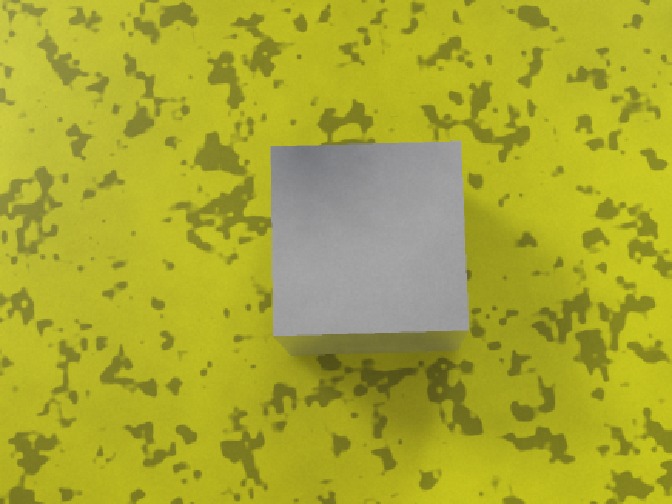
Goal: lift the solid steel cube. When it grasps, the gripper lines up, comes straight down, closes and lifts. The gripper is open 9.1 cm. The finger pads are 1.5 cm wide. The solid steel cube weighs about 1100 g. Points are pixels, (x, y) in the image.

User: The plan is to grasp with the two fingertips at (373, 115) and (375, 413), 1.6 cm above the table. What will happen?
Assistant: It's held firmly, and lifts cleanly.
